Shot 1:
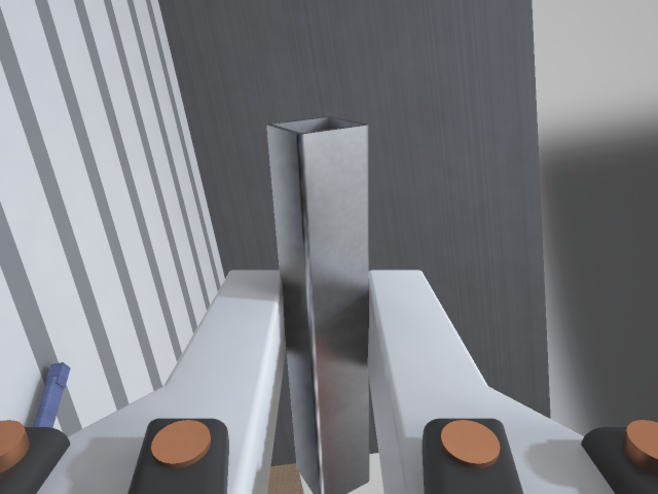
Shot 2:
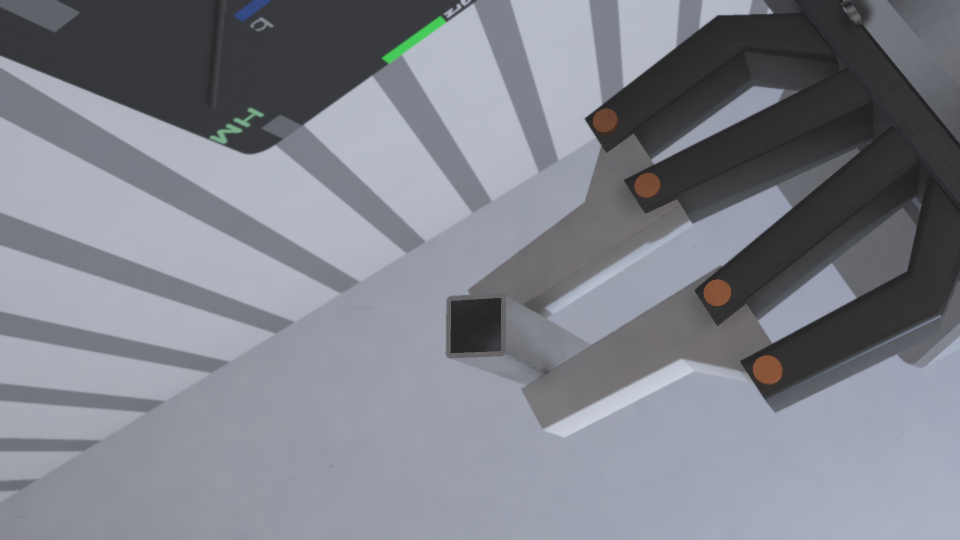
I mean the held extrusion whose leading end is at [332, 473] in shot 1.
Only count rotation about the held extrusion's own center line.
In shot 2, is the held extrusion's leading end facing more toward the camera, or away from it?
toward
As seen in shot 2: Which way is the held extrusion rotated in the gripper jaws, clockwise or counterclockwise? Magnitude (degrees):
clockwise, 29°
